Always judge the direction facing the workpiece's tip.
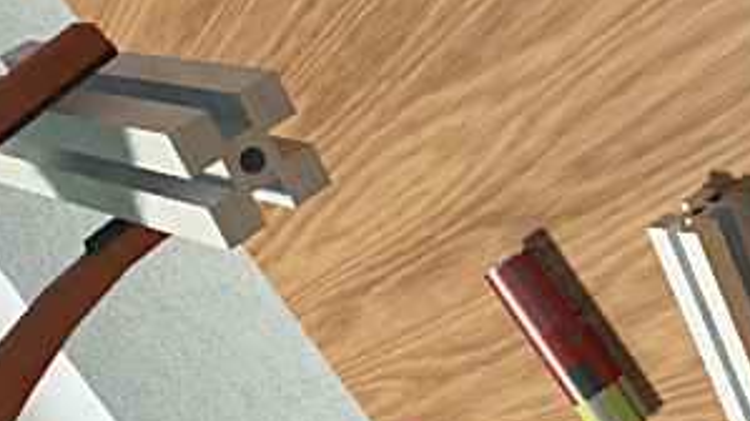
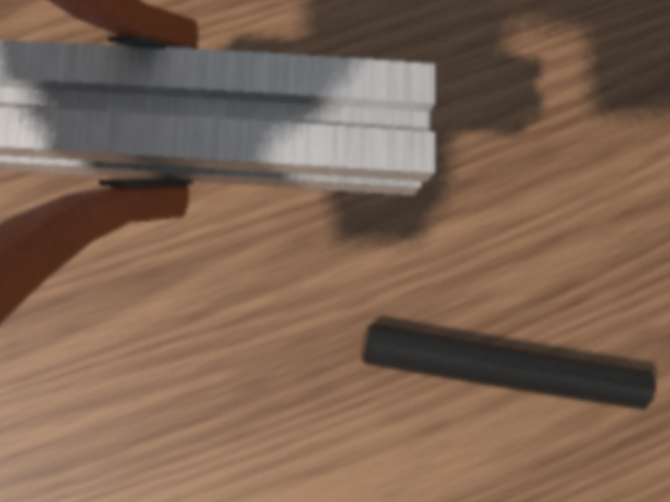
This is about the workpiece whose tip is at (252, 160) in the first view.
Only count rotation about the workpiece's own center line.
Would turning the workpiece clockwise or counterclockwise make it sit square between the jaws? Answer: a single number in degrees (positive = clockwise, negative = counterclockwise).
-14
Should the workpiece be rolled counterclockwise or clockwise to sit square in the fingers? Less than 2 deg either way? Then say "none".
Counterclockwise
